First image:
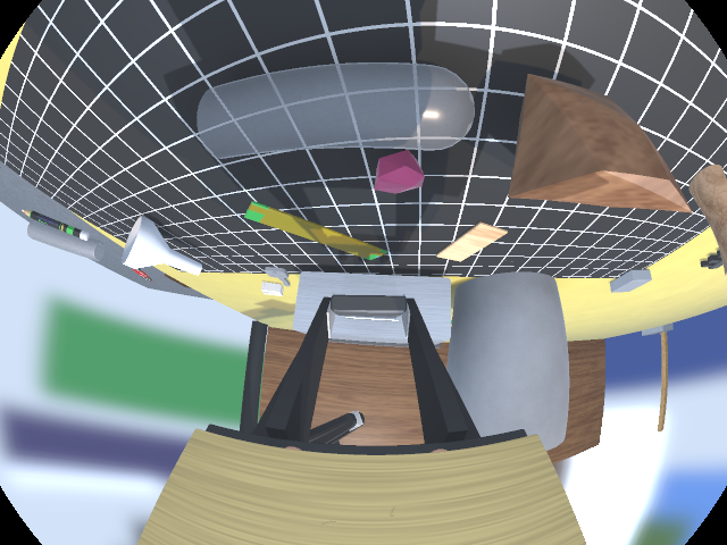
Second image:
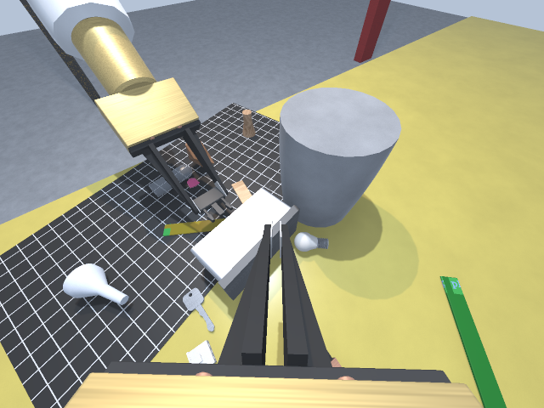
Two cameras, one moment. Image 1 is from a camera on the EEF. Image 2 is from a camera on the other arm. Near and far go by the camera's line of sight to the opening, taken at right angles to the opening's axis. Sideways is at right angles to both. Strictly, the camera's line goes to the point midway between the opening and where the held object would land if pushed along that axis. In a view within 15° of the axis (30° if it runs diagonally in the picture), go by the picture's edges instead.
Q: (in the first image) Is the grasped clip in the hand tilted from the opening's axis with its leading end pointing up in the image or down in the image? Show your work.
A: Leading end at (368, 312)
30 mm back along its center line: (368, 306)
If it were straight, that would be at (363, 302)
The difference has a component of 4.2 px down in the image
At about 1.85 px/mm, that's 4.2 / 1.85 = 2.3 mm
Its back end leans asin(2.3 / 30) = 4° that way, so its leading end points up in the image
Answer: Up

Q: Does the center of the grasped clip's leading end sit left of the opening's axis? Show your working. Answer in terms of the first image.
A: Leading end at (368, 312), opening at (371, 312)
Gap along the axis ≈ 11.3 mm
Pushed straight in, it lands at (369, 315)
Its miss has a component of 2.2 px left
Scale that way ≈ 1.46 px/mm
Offset = 2.2 / 1.46 = 1.5 mm
Answer: Yes
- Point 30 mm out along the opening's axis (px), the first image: (368, 303)
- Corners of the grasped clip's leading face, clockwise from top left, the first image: (344, 307), (392, 308), (392, 316), (344, 316)
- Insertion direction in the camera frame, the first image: [0.10, 0.33, 0.94]
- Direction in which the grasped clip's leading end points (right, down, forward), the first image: [0.01, 0.26, 0.97]
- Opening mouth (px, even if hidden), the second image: (230, 219)
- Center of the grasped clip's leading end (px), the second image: (222, 214)
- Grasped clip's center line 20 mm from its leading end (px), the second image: (213, 204)
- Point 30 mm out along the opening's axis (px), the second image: (214, 206)
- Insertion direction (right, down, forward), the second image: [0.76, 0.53, -0.38]
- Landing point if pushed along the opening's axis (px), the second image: (228, 219)
